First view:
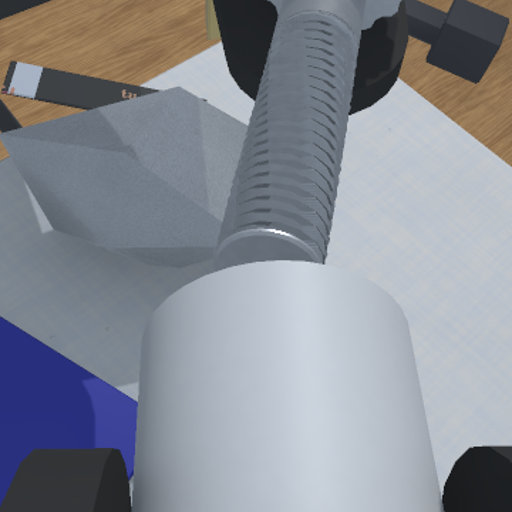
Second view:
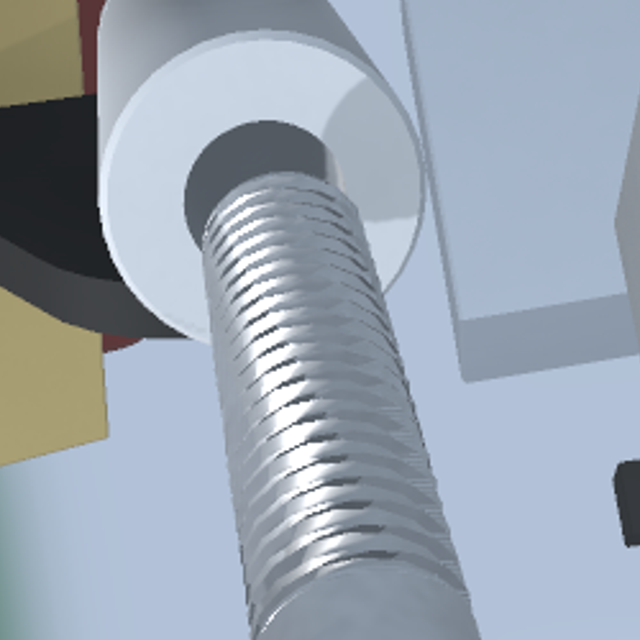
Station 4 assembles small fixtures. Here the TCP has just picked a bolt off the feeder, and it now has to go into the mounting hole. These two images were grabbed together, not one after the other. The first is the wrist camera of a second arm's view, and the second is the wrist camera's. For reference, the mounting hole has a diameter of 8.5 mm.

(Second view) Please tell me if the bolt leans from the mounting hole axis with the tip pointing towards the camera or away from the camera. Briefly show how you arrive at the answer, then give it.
If it were straight, the bolt would be seen about 20° from end-on
It's seen about 31° from end-on
Its rear end leans 31 - 20 = 11° away from the camera, so its tip points towards the camera
Answer: Towards
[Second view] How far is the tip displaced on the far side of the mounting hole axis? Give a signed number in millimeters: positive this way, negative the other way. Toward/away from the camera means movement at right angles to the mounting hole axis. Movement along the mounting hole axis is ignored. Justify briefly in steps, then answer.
The second view: tip at (282, 242), mounting hole at (265, 202)
The first view: tip at (266, 272), mounting hole at (273, 346)
Let g be the gap along the axis, d the offset away from the second view's camera, and s the offset to the right in the second view
s ≈ 0.2 mm
In the second view it looks 2.0 mm out along the axis: 0.32 g + 0.95 d = 2.0
In the first view it looks 5.2 mm out along the axis: 0.8 g - 0.23 d - 0.55 s = 5.2
Solving: g = 6.6 mm, d = -0.1 mm
Answer: -0.1
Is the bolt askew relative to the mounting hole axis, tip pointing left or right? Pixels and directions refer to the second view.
Right
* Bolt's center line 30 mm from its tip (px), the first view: (318, 31)
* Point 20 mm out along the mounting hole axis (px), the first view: (261, 146)
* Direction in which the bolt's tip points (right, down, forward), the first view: [-0.20, 0.79, -0.58]
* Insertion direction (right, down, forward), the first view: [0.00, 0.80, -0.59]
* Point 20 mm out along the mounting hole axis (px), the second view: (316, 357)
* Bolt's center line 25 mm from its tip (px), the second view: (358, 610)
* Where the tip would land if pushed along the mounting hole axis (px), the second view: (268, 199)
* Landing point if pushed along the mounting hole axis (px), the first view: (271, 347)
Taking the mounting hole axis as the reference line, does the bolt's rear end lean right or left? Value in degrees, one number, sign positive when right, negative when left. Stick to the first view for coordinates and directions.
+12
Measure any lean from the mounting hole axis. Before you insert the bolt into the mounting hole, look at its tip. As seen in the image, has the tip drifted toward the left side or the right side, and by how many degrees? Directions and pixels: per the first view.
The left side, 12 degrees
